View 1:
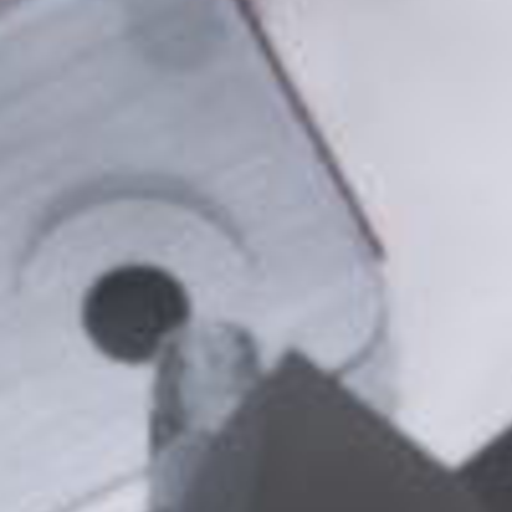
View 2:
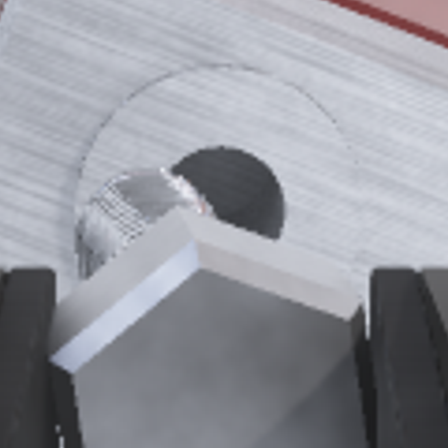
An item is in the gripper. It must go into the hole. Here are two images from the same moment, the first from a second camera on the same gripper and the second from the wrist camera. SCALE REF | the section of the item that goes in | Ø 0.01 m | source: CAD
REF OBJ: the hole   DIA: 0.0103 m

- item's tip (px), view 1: (211, 369)
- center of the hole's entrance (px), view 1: (137, 314)
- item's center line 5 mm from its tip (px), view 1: (212, 401)
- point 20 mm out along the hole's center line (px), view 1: (146, 409)
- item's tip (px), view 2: (145, 238)
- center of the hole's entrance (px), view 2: (220, 211)
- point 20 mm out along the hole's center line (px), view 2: (227, 277)
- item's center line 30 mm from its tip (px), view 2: (202, 373)
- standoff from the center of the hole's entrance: 18.7 mm
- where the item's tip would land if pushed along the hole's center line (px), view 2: (149, 181)
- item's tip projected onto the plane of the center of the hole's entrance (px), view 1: (194, 285)
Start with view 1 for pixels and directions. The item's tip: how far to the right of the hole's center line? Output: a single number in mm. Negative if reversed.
5.7
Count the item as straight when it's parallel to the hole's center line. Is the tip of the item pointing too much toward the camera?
Yes
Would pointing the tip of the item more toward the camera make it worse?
Yes
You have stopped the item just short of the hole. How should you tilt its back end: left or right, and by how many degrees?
Right, 5°
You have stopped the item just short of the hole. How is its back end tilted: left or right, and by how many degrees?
Left, 5°
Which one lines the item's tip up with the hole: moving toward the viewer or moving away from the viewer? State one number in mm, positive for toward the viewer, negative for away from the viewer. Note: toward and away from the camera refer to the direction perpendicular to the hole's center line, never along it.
-2.0
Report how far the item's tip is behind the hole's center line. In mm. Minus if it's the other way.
-2.0
